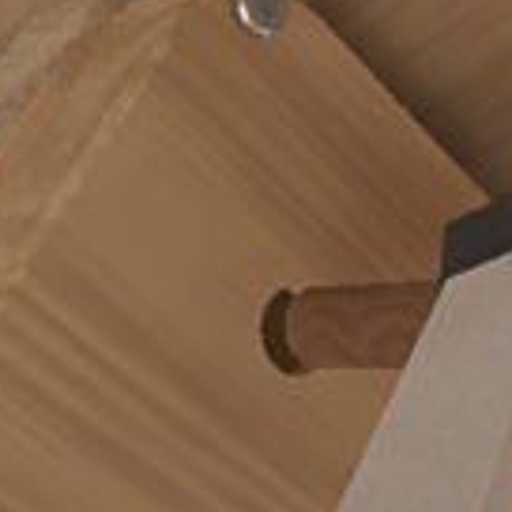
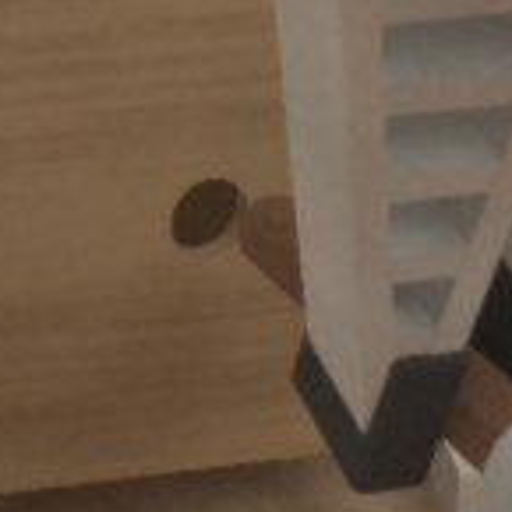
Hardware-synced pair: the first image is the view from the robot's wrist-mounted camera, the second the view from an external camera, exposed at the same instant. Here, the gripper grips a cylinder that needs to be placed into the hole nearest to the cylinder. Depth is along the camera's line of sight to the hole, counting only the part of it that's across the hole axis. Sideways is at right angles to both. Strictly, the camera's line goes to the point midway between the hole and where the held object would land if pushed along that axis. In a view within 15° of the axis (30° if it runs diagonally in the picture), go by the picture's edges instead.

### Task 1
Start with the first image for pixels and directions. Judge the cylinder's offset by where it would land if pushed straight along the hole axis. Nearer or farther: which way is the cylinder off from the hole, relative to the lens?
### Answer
Nearer
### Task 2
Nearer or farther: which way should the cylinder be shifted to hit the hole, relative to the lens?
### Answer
Farther
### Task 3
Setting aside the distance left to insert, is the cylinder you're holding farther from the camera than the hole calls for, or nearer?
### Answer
Nearer
